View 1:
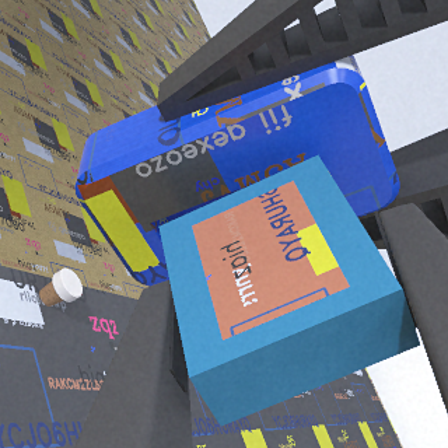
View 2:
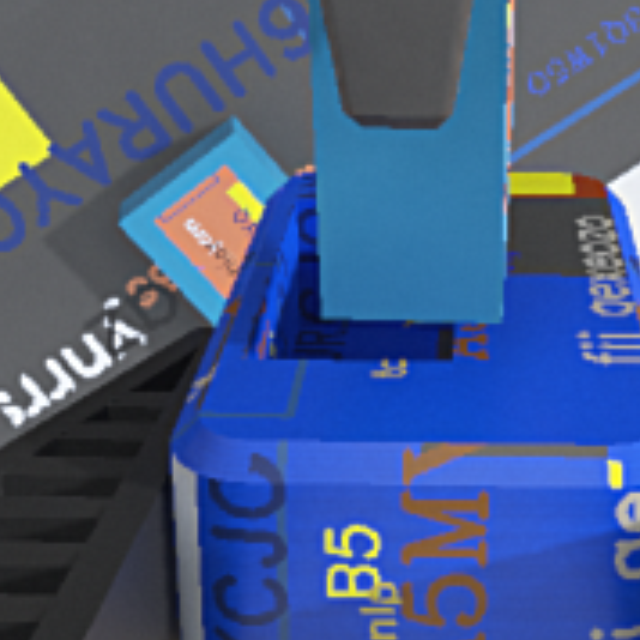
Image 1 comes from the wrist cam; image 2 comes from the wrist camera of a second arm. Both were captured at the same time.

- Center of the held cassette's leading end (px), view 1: [248, 215]
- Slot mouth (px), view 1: [242, 220]
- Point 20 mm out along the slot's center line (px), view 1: [247, 277]
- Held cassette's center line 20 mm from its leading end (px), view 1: [270, 270]
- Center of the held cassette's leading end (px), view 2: [427, 208]
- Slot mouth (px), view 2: [364, 270]
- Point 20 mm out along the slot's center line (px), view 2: [363, 58]
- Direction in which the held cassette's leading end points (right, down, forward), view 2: [-0.01, 0.89, 0.45]
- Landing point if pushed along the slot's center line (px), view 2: [427, 285]
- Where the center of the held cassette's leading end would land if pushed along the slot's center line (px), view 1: [246, 196]
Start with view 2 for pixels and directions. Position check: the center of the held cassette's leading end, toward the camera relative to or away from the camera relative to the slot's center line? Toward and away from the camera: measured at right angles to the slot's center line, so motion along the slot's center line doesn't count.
Toward
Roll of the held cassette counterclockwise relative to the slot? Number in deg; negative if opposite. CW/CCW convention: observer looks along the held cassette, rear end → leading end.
-2
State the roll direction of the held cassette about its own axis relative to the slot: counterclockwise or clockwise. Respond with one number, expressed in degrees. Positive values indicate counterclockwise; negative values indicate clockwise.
-2
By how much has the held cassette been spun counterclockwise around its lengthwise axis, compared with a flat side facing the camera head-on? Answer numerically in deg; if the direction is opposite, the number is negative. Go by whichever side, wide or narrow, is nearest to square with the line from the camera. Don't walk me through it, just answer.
-4
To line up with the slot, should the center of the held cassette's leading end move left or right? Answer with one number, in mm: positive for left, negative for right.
6
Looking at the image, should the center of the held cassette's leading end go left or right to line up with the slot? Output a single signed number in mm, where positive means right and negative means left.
-6
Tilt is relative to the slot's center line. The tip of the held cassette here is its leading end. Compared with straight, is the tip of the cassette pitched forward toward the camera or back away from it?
The tip is pitched back away from the camera.
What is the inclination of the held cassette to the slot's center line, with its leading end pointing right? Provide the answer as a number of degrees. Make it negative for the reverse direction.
1
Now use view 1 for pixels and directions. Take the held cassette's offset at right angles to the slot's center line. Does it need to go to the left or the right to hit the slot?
left
